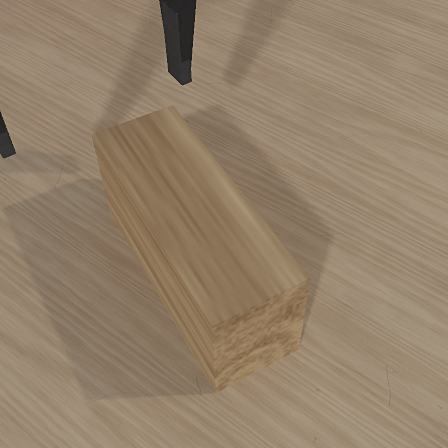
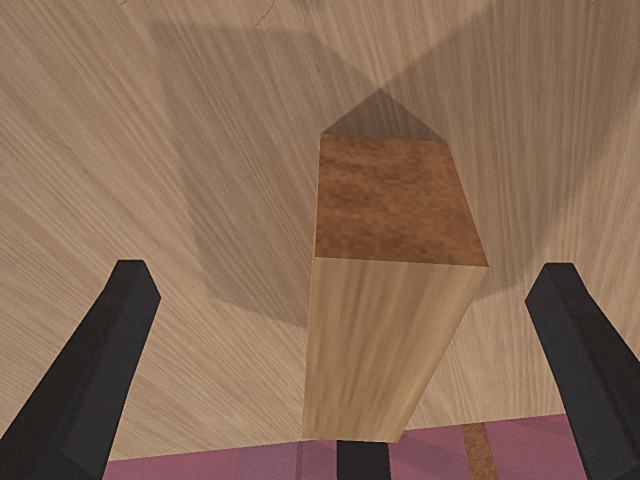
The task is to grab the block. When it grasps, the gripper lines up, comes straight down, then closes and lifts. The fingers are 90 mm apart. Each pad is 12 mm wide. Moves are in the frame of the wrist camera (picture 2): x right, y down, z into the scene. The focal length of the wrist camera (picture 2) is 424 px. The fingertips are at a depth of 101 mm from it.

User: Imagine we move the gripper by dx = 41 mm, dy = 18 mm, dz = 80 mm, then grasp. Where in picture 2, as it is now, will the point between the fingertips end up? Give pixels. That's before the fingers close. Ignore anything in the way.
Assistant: (427, 304)

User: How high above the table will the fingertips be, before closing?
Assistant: 26 mm

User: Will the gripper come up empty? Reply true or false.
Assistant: true
